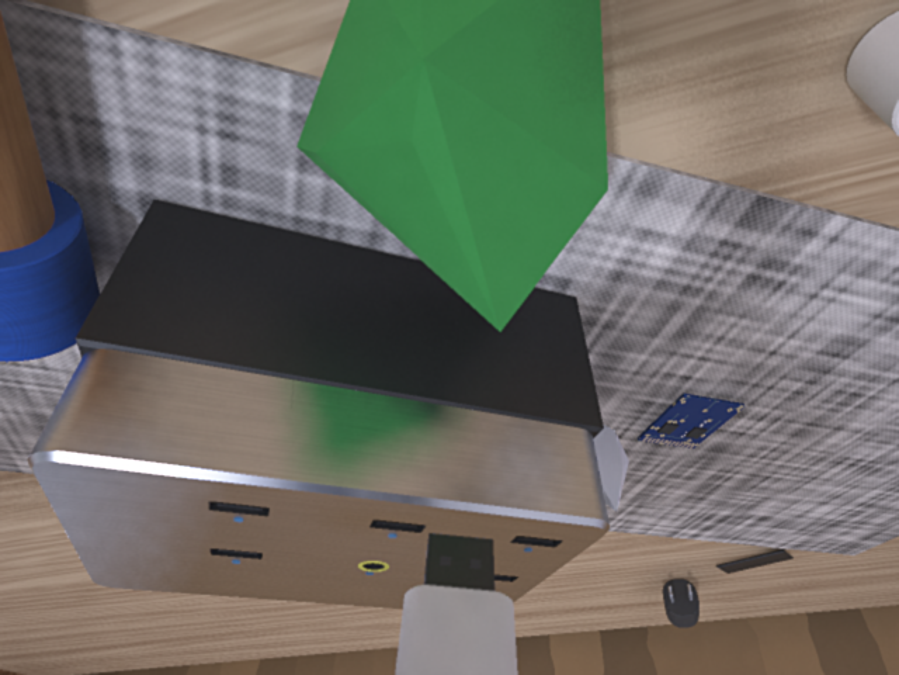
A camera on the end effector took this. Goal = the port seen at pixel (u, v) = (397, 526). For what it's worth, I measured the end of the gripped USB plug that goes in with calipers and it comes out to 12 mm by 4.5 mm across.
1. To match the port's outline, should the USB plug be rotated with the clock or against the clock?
with
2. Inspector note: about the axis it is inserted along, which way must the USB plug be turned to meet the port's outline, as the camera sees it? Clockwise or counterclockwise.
clockwise
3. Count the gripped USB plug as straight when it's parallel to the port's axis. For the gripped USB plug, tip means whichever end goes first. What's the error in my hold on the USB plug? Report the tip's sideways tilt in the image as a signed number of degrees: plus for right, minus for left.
3.3°
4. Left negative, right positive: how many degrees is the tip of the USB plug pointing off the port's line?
3.3°
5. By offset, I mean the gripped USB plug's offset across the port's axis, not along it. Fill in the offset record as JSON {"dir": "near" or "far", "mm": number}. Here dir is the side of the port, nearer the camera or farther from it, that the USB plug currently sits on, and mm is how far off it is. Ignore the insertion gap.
{"dir": "near", "mm": 24.0}
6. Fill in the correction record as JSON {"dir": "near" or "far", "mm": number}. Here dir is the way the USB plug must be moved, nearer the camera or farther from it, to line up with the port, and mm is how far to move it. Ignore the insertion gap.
{"dir": "far", "mm": 24.0}
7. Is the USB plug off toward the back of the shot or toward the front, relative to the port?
Toward the front
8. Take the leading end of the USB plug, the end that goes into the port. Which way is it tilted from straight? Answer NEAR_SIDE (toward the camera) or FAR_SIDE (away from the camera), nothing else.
FAR_SIDE
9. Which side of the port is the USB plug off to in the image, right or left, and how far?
Right, 12.9 mm
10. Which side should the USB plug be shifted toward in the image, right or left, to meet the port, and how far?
Left, 12.9 mm
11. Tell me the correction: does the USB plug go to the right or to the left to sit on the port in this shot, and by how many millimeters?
To the left, 12.9 millimeters
